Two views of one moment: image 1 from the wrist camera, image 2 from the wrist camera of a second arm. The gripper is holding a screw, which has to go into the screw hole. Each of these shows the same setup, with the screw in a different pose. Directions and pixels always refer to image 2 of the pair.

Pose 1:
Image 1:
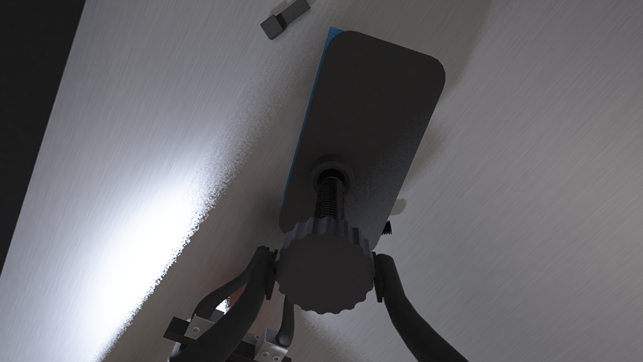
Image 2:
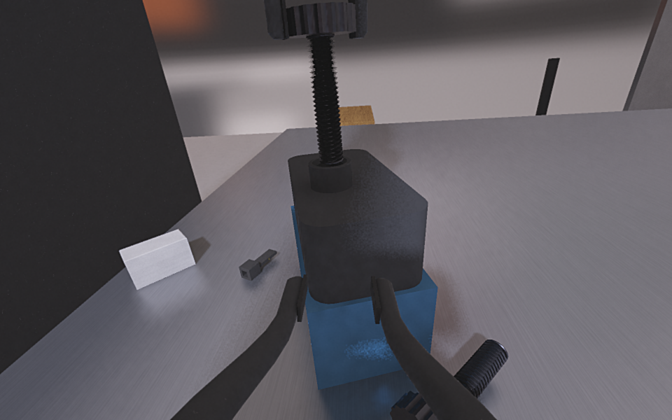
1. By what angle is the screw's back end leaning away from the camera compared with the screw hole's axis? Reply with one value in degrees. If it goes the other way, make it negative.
-3
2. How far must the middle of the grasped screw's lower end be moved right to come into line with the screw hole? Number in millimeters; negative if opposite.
-0.9
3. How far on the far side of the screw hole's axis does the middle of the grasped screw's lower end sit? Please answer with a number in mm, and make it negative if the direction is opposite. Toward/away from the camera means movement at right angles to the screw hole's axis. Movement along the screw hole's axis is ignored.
-1.7
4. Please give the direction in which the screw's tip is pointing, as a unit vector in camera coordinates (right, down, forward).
[0.08, 0.87, 0.48]
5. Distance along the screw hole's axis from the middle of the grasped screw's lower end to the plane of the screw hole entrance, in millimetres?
0.8 mm

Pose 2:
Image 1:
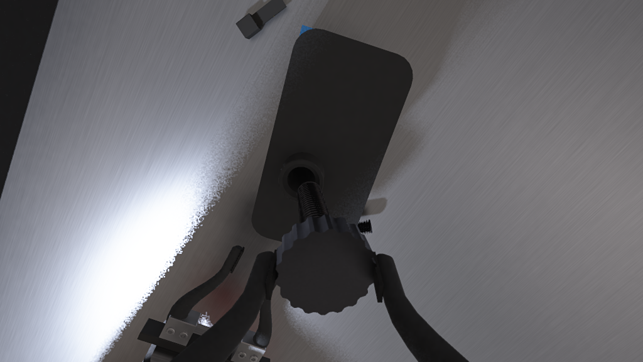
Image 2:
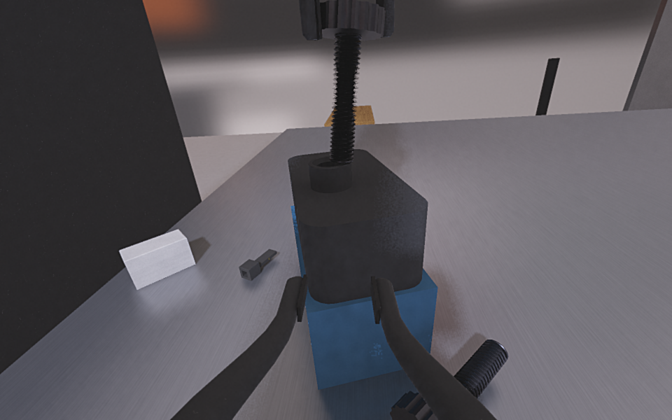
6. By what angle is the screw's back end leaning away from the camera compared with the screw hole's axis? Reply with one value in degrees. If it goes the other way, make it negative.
4
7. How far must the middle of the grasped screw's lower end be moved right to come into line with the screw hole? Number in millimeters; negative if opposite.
-5.7
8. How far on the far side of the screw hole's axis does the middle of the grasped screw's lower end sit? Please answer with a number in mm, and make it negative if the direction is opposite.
-2.8
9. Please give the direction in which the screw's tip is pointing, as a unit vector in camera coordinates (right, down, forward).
[-0.05, 0.92, 0.38]
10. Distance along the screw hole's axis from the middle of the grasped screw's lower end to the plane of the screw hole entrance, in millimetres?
0.9 mm

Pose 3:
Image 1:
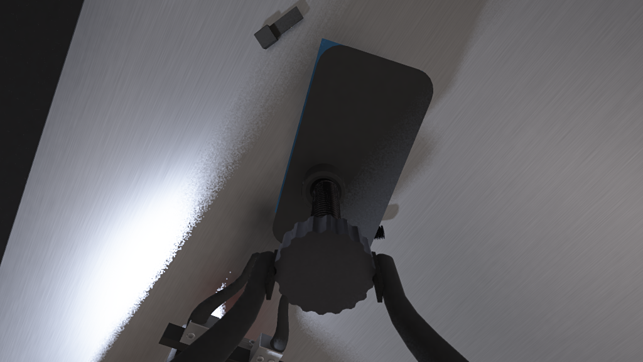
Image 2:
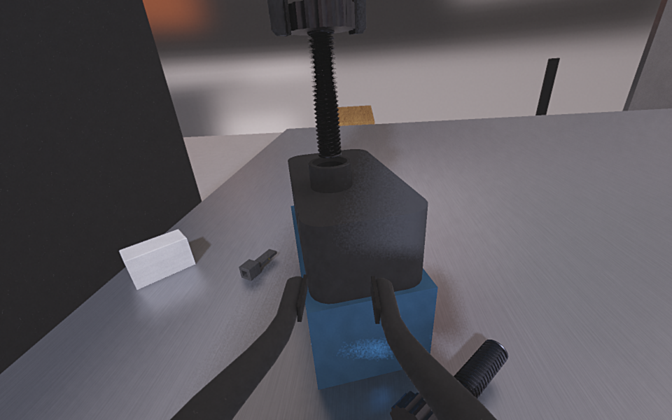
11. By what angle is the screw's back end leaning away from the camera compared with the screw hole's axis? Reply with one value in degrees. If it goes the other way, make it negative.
0
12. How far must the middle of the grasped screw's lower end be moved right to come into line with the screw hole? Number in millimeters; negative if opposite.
-0.3
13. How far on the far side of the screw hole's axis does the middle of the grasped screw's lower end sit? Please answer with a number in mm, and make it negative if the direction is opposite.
2.1
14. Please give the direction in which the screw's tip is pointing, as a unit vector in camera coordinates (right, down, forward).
[0.07, 0.90, 0.44]
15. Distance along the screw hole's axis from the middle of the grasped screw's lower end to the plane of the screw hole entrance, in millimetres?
2.6 mm
